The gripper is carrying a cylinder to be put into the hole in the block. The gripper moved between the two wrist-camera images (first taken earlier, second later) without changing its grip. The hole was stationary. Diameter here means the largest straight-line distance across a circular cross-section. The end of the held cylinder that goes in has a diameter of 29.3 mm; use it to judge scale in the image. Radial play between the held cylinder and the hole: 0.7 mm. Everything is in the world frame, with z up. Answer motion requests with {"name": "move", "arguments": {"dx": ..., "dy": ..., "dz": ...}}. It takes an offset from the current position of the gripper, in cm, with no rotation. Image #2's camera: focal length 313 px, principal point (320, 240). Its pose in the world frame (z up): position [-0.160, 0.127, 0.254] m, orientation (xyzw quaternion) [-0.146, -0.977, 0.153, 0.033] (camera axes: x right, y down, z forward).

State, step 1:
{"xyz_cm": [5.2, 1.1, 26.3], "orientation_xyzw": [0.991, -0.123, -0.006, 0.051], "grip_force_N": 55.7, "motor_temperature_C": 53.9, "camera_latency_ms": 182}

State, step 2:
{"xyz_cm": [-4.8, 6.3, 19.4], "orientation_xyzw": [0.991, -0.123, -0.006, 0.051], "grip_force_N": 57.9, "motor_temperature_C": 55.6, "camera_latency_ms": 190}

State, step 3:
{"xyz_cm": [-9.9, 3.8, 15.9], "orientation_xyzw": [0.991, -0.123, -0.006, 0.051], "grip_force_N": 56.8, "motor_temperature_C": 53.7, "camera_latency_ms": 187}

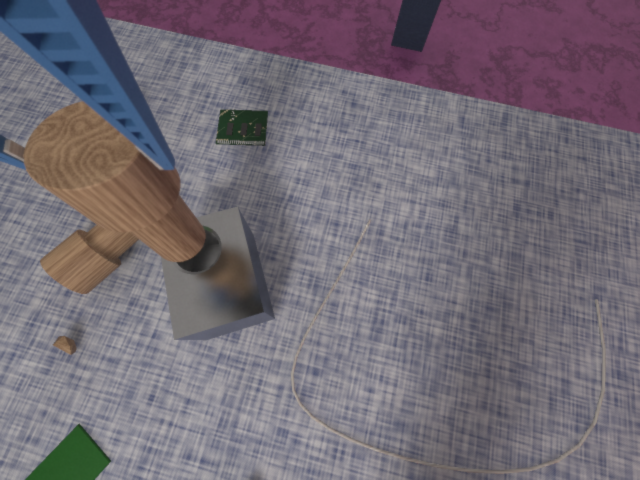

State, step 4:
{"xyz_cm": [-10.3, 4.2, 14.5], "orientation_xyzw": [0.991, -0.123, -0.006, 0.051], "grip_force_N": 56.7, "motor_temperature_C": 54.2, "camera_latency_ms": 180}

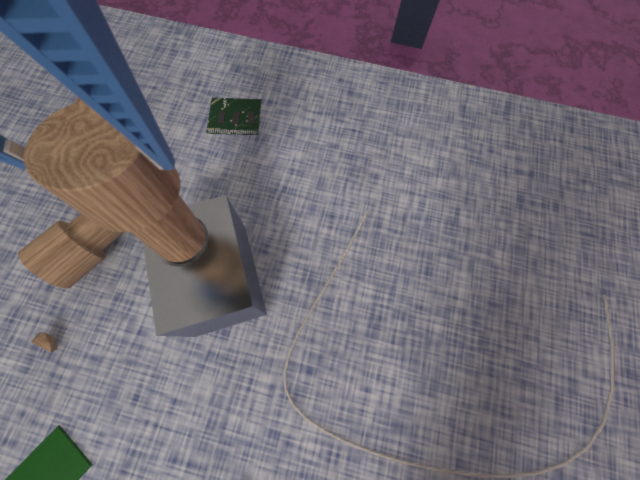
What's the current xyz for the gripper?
[-10.3, 4.2, 14.5]
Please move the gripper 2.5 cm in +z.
{"name": "move", "arguments": {"dx": 0.0, "dy": 0.0, "dz": 2.5}}
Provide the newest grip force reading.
56.7 N
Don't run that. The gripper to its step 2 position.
{"name": "move", "arguments": {"dx": 5.5, "dy": 2.1, "dz": 4.9}}
